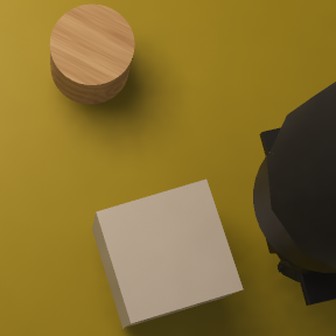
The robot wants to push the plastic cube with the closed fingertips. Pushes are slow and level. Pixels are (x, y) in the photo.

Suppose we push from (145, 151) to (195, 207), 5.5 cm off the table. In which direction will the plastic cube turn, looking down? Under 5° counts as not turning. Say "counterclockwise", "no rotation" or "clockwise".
clockwise
